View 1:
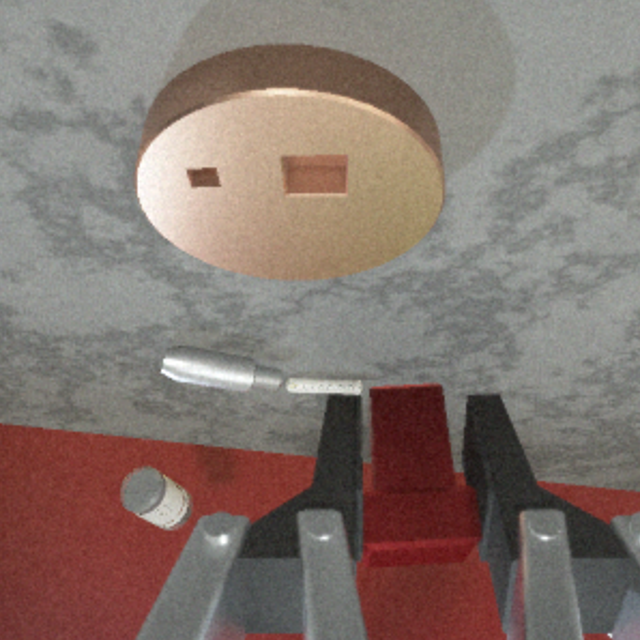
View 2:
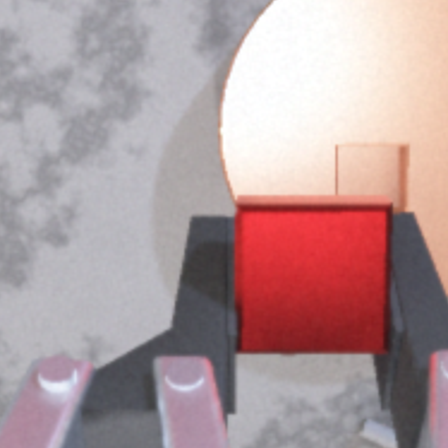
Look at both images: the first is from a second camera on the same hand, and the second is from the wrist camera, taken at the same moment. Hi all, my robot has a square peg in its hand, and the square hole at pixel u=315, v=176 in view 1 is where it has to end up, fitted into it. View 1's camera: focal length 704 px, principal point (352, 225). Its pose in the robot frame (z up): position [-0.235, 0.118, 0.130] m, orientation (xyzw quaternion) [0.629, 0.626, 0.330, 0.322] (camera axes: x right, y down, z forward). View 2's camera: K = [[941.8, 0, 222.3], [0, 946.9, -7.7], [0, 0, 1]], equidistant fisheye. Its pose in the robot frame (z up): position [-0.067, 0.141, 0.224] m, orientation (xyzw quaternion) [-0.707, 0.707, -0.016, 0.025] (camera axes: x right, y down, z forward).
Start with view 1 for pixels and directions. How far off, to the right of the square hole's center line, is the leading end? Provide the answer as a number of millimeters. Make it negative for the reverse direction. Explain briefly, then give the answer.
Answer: Leading end at (403, 396), square hole at (315, 176)
Gap along the axis ≈ 58.6 mm
Pushed straight in, it lands at (390, 173)
Its miss has a component of 75.6 px to the right
Scale that way ≈ 3.96 px/mm
Offset = 75.6 / 3.96 = 19.1 mm
Final answer: 19.1
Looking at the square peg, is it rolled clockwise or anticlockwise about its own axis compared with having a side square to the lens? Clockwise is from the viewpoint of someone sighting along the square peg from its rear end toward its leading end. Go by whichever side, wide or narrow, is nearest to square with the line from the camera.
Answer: Clockwise
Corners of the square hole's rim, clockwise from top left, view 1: (282, 157), (345, 156), (345, 194), (287, 195)
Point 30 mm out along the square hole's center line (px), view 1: (312, 278)
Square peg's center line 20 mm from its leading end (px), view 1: (413, 498)
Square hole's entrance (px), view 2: (372, 180)
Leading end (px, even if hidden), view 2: (306, 238)
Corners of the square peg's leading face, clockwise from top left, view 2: (266, 199), (346, 199), (345, 277), (266, 277)
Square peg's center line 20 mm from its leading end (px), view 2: (311, 265)
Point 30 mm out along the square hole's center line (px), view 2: (394, 202)
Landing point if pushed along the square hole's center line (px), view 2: (286, 185)
